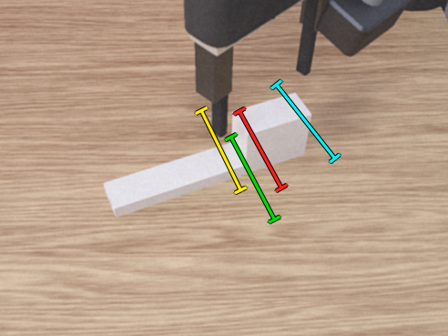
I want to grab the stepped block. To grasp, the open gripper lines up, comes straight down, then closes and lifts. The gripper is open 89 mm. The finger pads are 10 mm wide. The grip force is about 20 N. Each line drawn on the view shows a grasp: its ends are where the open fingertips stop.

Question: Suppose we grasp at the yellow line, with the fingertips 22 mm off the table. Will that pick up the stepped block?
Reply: No.
